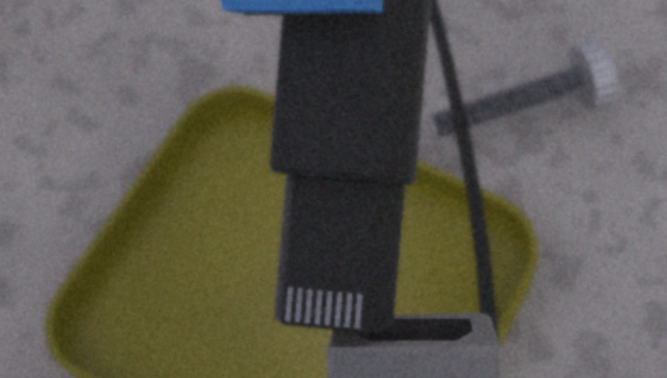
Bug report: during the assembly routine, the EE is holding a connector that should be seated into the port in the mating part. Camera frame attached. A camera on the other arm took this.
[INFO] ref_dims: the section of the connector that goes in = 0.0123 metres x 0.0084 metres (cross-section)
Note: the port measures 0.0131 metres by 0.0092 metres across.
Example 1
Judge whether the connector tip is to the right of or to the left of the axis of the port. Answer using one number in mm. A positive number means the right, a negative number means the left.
-9.0
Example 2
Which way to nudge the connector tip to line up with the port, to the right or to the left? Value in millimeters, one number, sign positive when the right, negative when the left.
9.0
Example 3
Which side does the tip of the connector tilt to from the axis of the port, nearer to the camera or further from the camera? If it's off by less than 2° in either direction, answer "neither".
nearer
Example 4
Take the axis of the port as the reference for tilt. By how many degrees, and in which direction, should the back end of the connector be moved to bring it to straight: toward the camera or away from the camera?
7.5°, toward the camera
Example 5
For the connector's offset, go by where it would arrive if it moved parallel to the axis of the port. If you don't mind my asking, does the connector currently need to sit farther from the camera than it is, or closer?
farther
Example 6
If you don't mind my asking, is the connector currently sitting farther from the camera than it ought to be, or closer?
closer
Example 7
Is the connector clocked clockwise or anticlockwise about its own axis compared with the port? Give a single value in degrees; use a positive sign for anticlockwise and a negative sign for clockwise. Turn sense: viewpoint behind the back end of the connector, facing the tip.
-8.5
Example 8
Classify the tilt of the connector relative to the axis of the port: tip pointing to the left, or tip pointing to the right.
left
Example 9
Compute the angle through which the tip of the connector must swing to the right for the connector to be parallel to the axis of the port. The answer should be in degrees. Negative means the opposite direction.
5.7
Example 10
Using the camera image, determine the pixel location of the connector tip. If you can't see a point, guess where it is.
[330, 324]
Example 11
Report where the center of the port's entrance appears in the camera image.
[413, 329]
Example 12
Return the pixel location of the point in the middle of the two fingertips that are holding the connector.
[331, 19]
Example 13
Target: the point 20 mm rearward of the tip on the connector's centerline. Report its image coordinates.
[346, 139]
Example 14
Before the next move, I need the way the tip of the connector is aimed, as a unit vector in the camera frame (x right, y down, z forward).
[-0.09, 1.00, 0.01]
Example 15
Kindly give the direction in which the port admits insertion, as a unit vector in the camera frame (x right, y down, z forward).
[0.01, 0.99, 0.15]
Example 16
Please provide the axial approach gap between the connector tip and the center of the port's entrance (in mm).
1.2
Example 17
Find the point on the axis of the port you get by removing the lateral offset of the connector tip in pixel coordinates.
[413, 318]
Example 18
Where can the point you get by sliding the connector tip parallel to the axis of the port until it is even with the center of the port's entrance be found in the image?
[331, 335]
